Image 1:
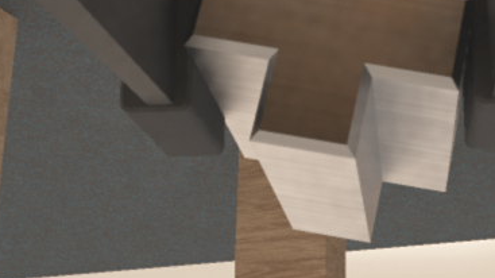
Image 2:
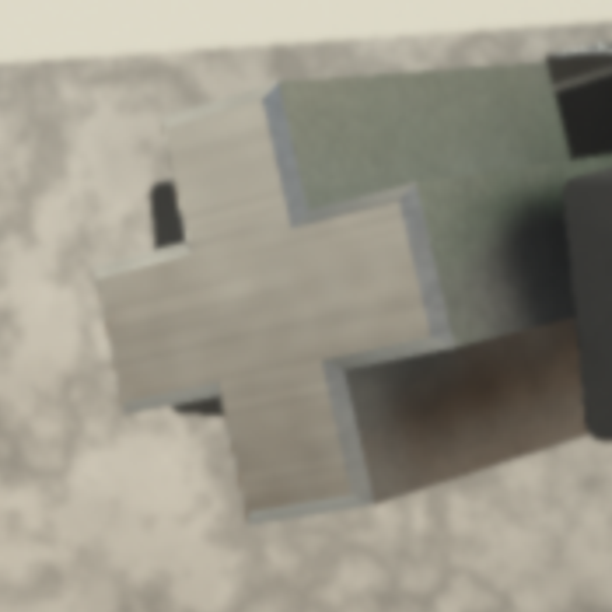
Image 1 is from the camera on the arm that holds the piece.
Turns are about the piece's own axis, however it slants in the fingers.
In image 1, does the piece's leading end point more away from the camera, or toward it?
away
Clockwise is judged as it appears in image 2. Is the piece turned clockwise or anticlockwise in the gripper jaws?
anticlockwise
